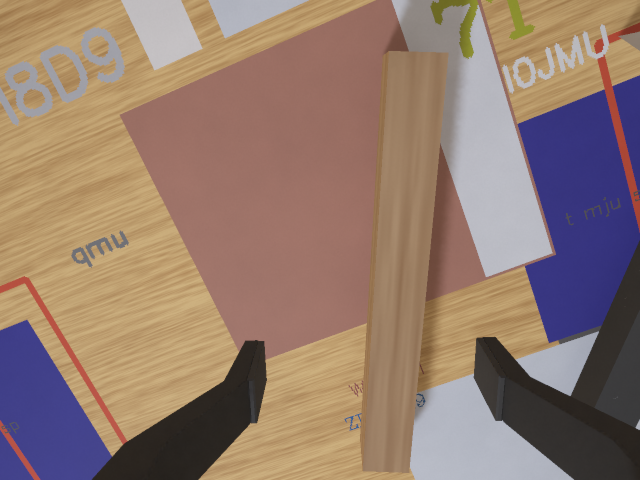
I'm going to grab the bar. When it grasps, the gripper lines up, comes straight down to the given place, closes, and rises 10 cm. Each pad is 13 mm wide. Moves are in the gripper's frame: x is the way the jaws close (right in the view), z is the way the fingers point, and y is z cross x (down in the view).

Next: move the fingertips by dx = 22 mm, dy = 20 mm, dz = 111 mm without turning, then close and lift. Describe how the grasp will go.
It's held firmly, and lifts cleanly.

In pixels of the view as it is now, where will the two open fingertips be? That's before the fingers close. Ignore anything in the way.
(336, 285) and (456, 283)

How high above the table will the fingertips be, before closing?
9 mm

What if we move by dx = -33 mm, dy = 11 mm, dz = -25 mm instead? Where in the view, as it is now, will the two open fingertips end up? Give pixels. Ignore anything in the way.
(130, 448) and (369, 446)

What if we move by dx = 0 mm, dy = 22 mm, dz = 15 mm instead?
(275, 396) and (458, 394)

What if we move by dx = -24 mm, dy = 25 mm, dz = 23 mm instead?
(210, 392) and (384, 390)

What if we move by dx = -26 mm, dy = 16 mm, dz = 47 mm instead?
(218, 338) and (374, 335)
